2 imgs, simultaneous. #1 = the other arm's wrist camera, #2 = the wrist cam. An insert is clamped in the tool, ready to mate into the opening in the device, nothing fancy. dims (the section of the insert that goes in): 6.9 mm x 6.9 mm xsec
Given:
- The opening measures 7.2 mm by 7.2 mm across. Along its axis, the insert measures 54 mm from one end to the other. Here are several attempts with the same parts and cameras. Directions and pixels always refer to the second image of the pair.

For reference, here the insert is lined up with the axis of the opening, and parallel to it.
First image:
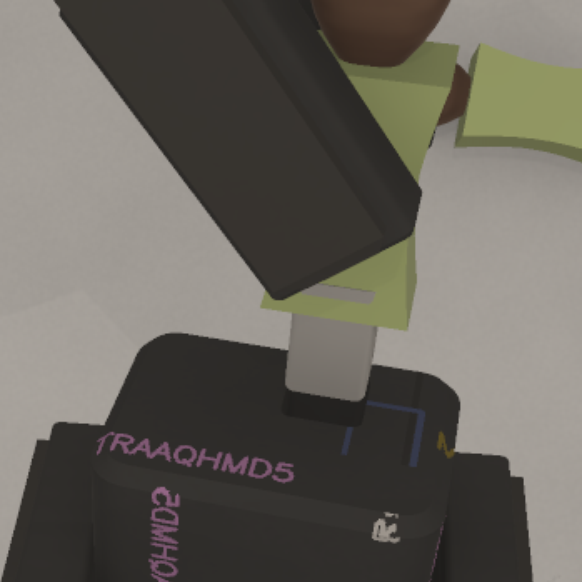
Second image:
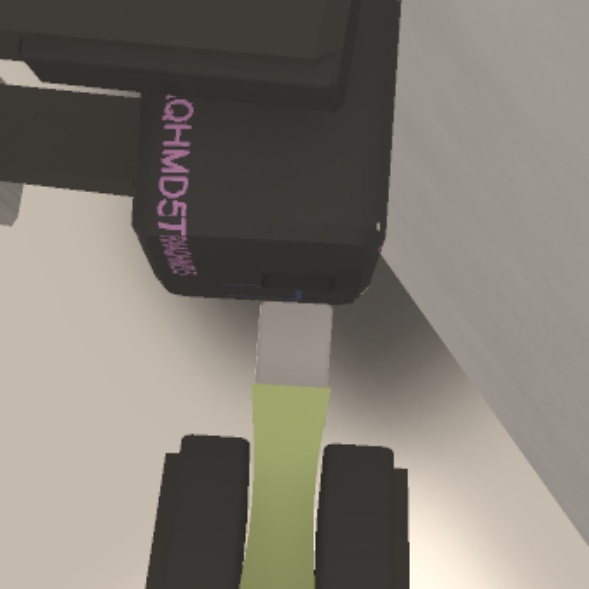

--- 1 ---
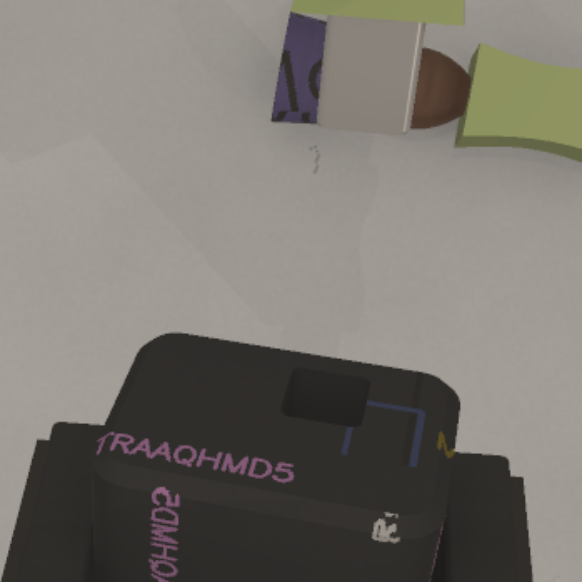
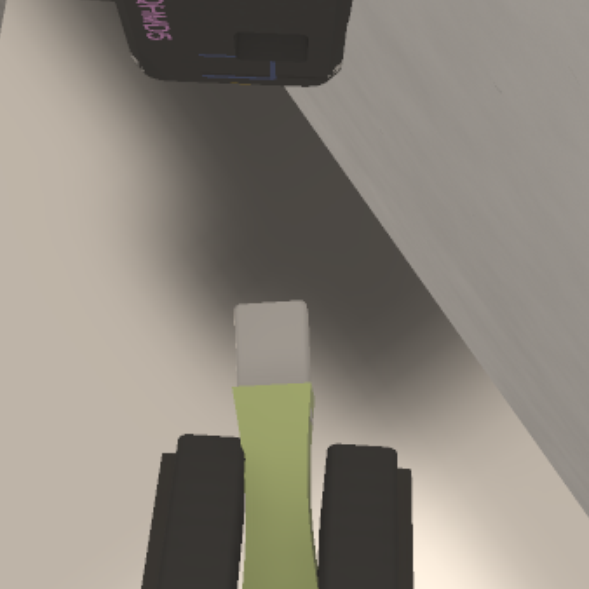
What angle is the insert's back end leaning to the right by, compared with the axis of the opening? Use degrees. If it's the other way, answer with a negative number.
6
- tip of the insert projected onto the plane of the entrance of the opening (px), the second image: (289, 48)
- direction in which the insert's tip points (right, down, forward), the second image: [-0.04, -1.00, 0.06]
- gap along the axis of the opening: 25.9 mm

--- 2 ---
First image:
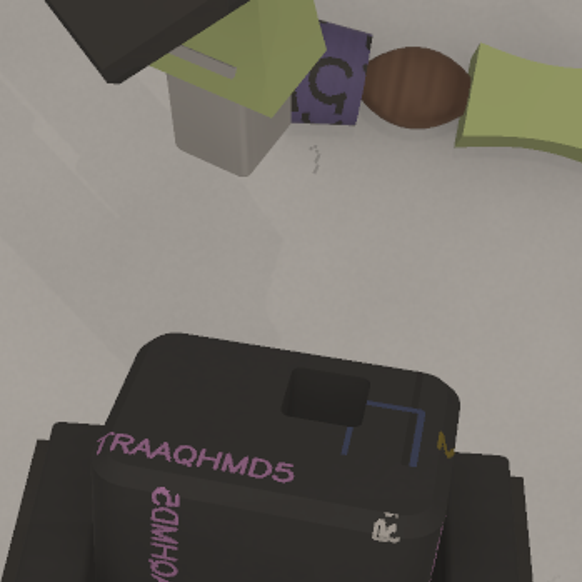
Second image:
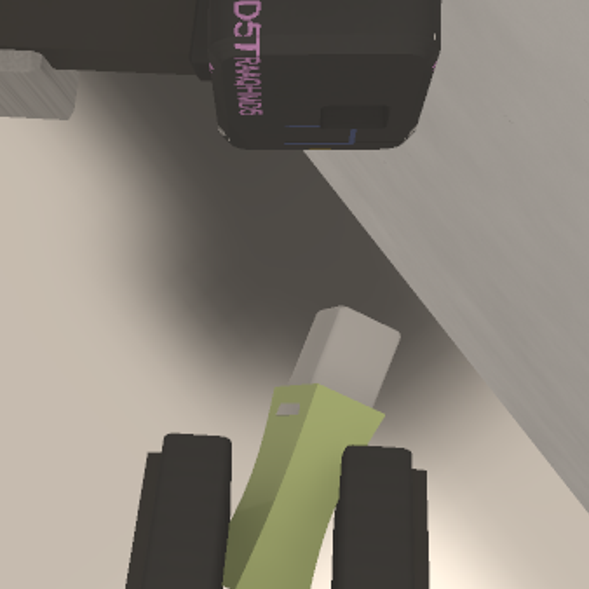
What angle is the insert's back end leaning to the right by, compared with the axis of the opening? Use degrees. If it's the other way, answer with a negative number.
-21
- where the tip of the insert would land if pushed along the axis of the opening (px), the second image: (362, 83)
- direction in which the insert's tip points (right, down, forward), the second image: [0.38, -0.93, 0.05]
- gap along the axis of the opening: 23.8 mm

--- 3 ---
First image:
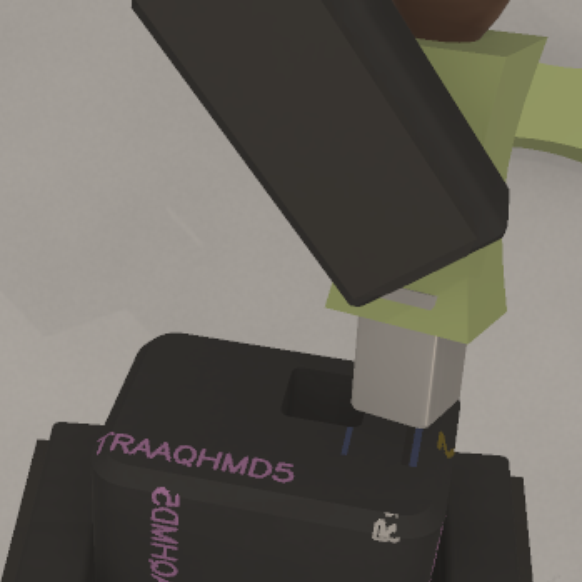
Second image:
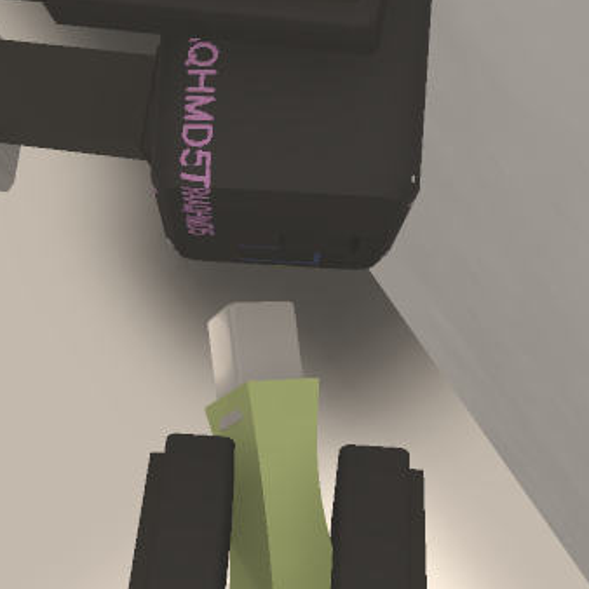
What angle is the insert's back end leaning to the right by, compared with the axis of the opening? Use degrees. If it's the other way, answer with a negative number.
11
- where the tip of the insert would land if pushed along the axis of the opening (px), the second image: (253, 256)
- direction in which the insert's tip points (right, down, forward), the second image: [-0.11, -0.99, 0.12]
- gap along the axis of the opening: 5.5 mm

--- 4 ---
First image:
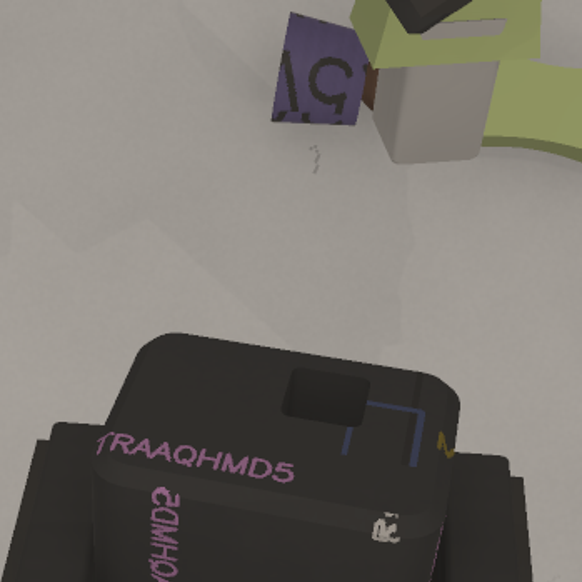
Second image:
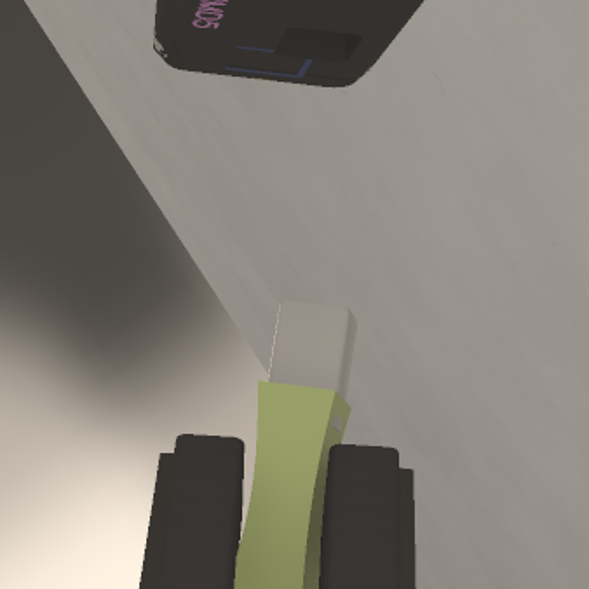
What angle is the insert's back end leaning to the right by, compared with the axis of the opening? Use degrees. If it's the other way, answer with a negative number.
-5
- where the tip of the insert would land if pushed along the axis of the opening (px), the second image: (336, 66)
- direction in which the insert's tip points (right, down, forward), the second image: [0.16, -0.99, 0.03]
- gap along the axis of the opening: 24.2 mm

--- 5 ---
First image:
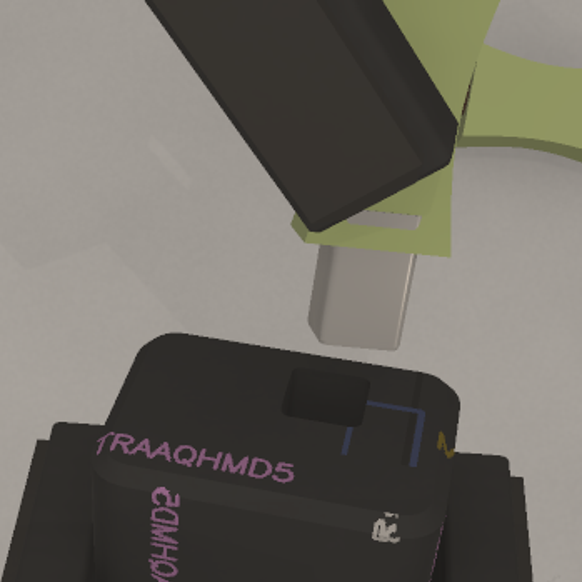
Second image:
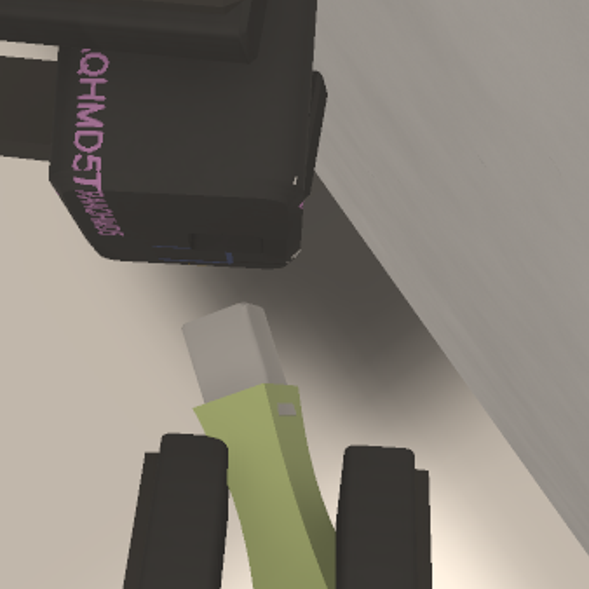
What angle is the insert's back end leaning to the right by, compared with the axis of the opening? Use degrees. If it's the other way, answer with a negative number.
21
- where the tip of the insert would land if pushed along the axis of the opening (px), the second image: (226, 247)
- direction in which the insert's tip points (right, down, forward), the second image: [-0.29, -0.95, 0.06]
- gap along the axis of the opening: 6.8 mm
